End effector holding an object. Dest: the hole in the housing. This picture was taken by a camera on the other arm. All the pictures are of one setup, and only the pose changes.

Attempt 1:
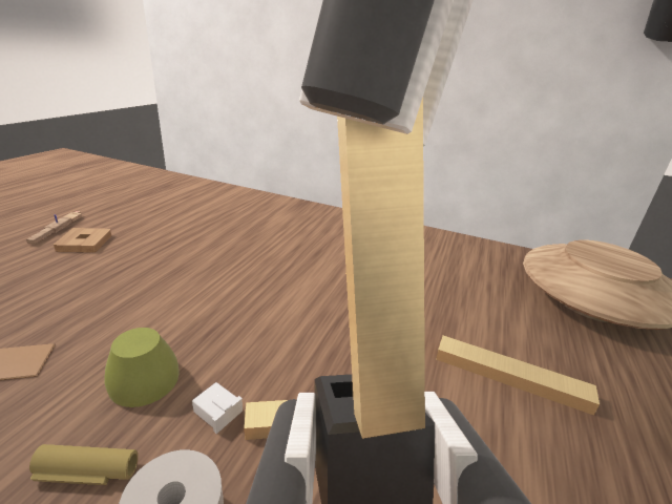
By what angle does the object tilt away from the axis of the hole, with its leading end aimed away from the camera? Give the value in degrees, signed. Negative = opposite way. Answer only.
7
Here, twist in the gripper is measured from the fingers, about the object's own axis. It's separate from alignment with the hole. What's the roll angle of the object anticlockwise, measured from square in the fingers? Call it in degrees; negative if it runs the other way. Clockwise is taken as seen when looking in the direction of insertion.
28
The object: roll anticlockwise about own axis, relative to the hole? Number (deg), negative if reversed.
-1
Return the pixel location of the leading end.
(388, 421)
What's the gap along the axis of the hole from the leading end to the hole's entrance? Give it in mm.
9 mm

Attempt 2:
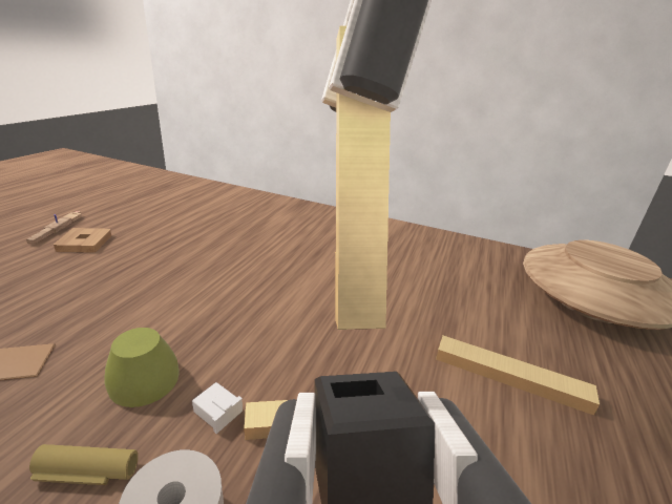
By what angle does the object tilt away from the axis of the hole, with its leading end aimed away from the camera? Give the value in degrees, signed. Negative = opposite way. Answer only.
0
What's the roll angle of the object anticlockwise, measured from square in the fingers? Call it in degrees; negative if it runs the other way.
-4
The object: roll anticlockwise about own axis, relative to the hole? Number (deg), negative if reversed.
-4
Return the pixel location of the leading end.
(359, 324)
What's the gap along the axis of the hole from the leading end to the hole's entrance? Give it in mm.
21 mm

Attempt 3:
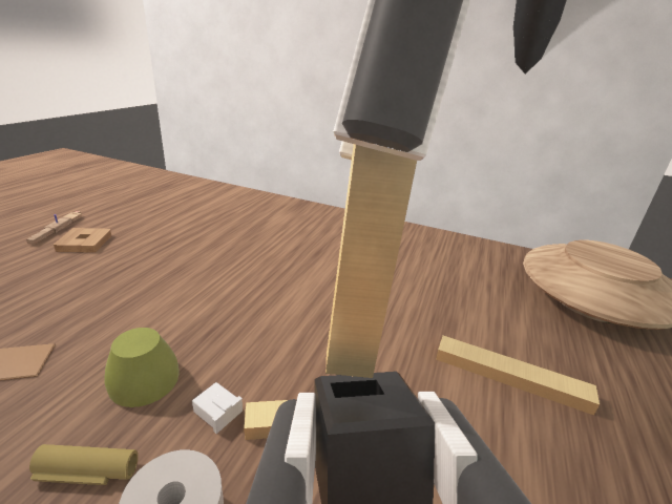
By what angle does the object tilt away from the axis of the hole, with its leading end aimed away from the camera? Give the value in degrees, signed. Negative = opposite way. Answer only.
18
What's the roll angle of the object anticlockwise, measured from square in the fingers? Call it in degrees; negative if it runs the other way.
6
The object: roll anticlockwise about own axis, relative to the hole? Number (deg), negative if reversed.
-9
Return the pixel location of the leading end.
(348, 366)
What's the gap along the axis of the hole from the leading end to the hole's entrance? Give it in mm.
7 mm

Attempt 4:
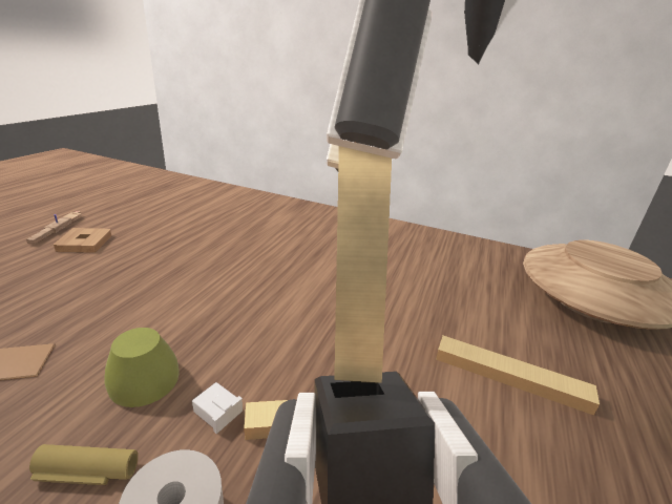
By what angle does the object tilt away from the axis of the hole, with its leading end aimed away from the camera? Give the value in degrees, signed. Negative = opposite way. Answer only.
3
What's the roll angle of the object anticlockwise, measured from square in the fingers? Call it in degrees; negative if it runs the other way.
-5
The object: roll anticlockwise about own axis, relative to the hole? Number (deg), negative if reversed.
-14
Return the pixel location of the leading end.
(358, 374)
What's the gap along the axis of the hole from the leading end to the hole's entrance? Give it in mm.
5 mm

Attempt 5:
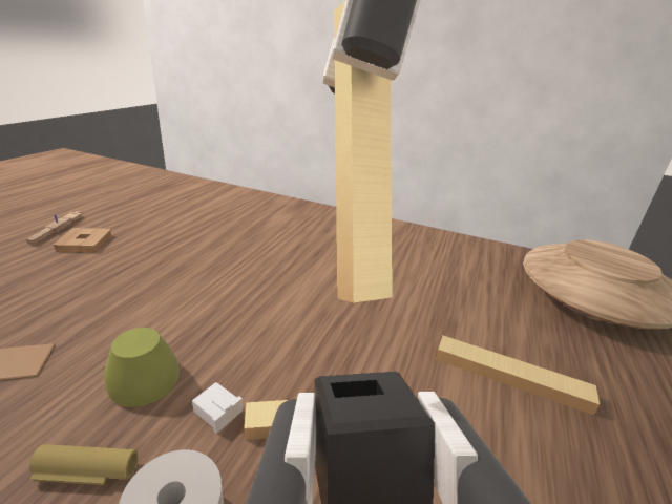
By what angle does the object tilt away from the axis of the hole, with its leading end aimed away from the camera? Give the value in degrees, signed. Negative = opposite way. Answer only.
-5
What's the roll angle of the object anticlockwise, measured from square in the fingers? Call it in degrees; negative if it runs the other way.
23
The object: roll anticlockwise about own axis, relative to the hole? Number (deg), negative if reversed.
23
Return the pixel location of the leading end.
(364, 298)
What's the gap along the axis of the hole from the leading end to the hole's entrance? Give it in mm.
29 mm

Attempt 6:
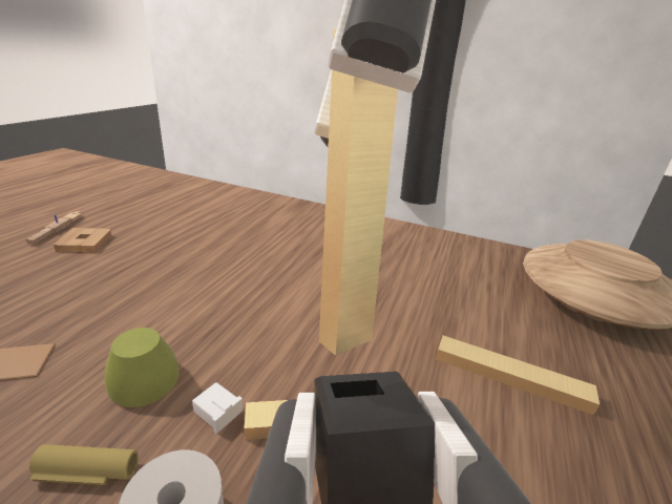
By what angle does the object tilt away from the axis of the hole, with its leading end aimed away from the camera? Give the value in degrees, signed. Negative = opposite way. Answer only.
13
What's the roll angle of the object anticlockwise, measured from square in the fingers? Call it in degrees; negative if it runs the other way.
29
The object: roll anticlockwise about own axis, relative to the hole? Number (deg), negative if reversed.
29
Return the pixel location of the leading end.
(345, 341)
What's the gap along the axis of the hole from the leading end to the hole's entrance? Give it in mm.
16 mm

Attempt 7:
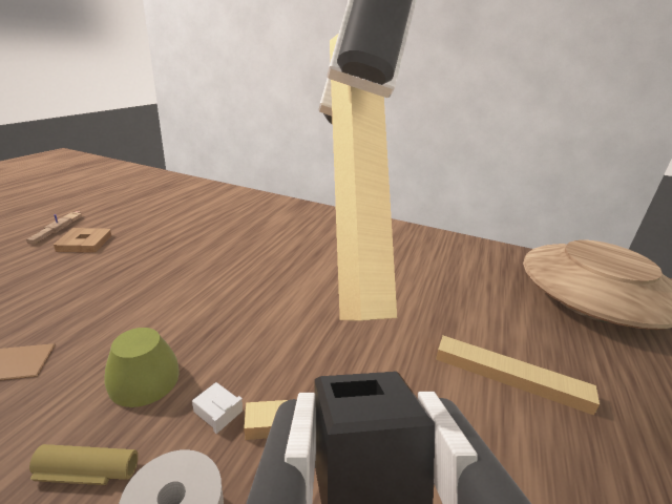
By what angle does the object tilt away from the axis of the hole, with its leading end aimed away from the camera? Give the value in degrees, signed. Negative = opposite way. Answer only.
-16
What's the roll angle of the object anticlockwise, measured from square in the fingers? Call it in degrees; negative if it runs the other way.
32
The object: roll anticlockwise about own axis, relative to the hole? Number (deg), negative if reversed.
32
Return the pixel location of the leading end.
(368, 319)
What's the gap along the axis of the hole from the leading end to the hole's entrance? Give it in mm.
26 mm

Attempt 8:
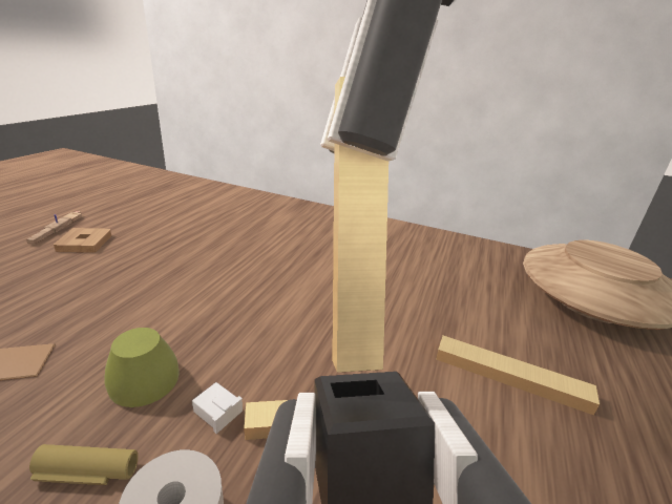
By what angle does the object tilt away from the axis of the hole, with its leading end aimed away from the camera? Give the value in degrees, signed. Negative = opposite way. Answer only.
0
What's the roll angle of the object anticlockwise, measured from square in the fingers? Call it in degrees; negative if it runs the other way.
0
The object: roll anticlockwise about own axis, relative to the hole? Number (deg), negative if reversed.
0
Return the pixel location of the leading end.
(357, 365)
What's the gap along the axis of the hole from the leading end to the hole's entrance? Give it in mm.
8 mm
